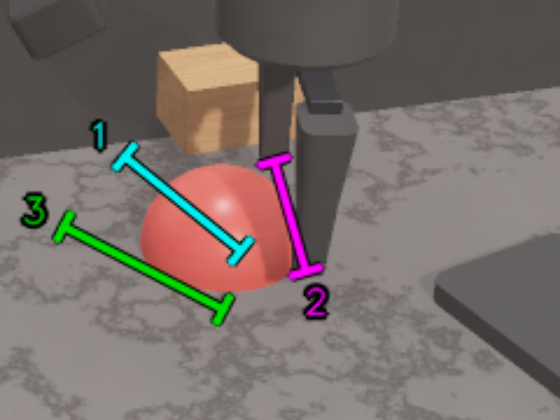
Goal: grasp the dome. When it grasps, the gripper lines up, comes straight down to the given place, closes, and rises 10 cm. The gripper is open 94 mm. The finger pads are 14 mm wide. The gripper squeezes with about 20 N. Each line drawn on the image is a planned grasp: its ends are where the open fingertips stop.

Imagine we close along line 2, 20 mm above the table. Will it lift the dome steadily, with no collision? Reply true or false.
false
